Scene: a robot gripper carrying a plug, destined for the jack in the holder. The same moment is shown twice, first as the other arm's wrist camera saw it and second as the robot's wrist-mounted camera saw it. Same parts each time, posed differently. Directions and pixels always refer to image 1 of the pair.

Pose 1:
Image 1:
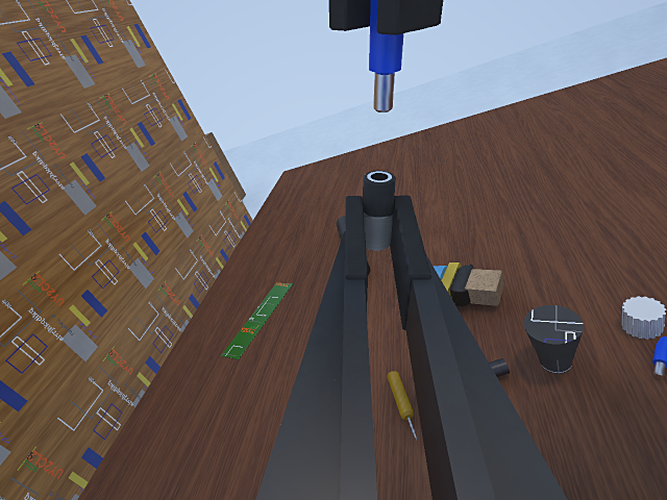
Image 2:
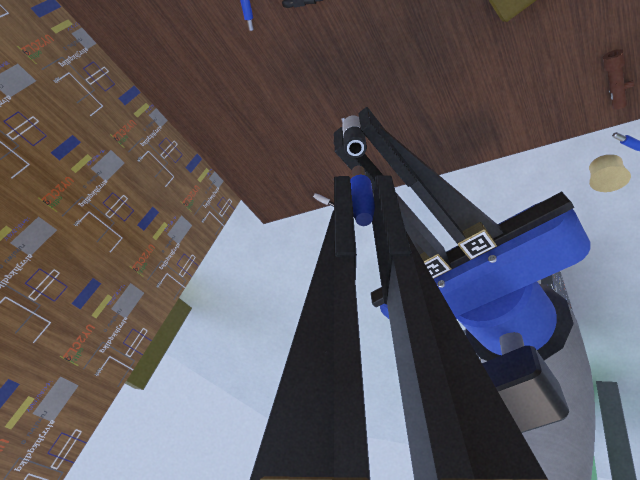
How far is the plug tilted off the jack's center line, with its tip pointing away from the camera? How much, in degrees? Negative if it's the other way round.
0
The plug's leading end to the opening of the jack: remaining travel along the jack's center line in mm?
20.8 mm

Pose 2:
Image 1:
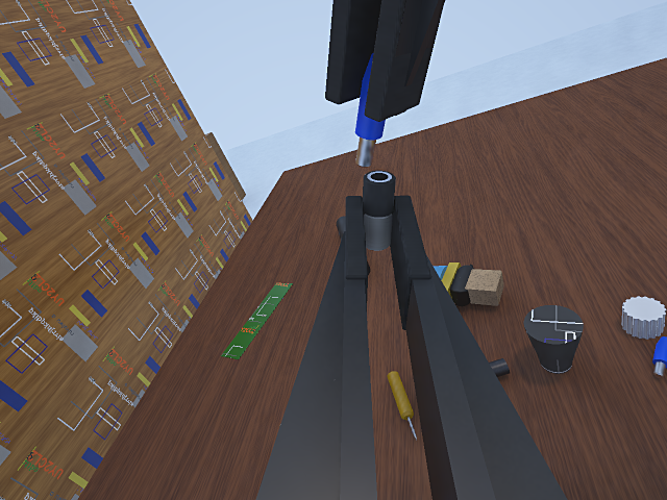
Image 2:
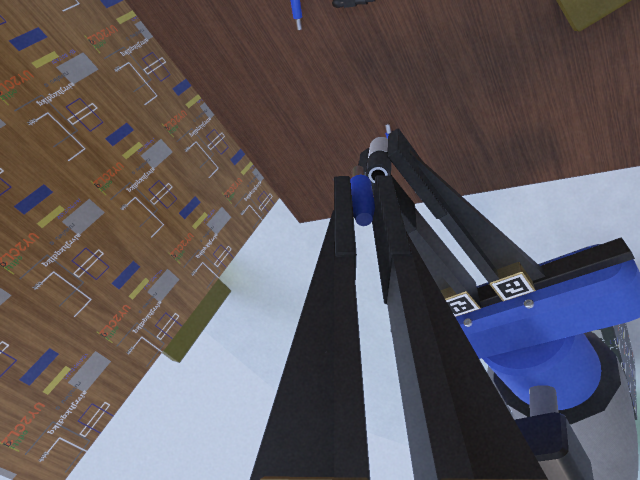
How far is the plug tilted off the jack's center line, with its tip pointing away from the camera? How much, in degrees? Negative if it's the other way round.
4
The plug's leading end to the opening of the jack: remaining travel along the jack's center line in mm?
1.1 mm
